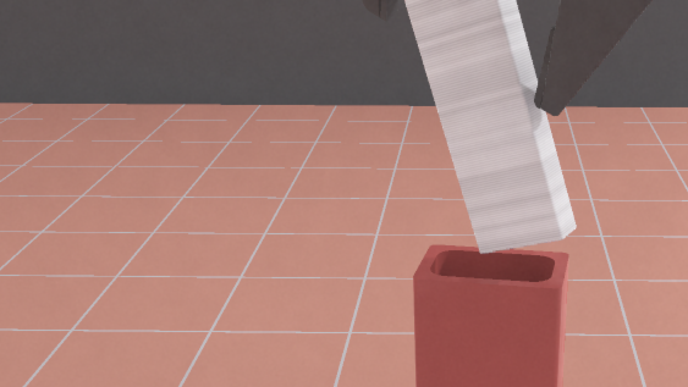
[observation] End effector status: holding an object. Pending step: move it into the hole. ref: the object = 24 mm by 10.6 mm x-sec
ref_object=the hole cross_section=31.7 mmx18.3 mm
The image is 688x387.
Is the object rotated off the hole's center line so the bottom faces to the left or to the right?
right
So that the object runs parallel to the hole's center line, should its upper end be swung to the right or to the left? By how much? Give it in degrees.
right, 17°
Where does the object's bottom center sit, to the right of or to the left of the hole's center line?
right
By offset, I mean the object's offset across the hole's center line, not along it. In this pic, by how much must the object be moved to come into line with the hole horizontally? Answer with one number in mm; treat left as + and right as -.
+9.0 mm
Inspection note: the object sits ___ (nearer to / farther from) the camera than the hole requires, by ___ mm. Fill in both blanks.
Nearer to, 1.7 mm
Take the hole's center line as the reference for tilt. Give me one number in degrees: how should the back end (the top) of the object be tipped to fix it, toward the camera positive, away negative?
+8°
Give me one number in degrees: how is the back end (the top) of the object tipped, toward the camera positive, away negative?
-8°
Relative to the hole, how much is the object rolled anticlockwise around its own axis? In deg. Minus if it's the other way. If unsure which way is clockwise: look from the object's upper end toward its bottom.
-16
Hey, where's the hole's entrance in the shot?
[493, 265]
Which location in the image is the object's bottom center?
[528, 241]
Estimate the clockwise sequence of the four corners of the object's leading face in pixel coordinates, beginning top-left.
[481, 254], [496, 242], [576, 228], [562, 240]
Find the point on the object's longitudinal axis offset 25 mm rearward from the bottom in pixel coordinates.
[501, 146]
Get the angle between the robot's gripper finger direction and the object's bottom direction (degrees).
49°
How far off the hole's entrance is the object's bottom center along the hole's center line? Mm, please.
7.5 mm
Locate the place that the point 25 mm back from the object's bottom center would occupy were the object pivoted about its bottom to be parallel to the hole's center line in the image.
[531, 145]
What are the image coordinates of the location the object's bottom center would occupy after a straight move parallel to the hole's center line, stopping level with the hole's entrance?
[527, 268]
